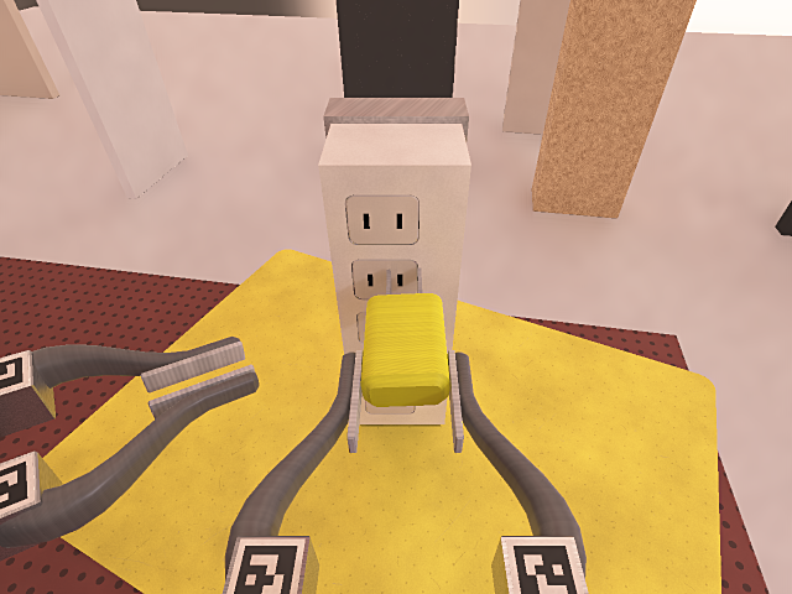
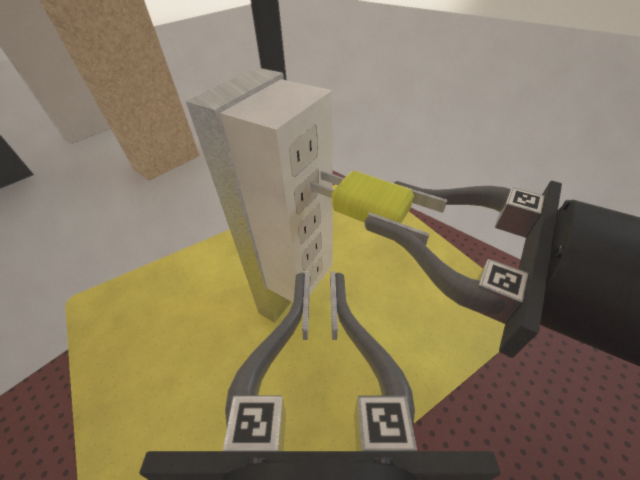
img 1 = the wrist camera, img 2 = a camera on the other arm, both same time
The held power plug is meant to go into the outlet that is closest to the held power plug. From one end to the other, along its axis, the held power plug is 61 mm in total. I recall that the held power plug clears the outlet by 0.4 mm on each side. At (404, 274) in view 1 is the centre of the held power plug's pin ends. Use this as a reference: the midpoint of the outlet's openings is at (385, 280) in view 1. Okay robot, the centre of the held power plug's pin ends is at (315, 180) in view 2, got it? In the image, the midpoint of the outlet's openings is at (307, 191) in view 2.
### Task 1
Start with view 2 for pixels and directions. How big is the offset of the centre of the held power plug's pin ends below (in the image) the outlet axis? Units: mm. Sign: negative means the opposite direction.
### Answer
-8.8

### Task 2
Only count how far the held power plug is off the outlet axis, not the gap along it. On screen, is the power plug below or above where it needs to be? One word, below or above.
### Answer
above

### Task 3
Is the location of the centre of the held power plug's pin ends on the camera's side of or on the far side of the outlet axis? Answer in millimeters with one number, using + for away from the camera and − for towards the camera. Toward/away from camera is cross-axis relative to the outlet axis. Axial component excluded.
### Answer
3.0

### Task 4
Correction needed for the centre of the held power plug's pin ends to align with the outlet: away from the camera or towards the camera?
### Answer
Towards

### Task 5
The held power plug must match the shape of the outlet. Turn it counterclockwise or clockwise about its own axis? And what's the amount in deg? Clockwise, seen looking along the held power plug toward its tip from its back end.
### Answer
Clockwise, 2.9°

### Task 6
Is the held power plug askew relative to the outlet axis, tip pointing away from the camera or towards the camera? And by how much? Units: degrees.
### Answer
Towards, 1.1°
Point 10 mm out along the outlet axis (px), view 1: (384, 295)
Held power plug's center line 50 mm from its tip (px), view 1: (405, 368)
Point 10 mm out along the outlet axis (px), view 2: (320, 196)
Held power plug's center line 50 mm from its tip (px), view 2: (387, 206)
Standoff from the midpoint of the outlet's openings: 1.2 mm
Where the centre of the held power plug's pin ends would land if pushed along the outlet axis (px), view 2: (314, 179)
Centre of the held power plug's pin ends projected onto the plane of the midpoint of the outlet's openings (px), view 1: (404, 272)
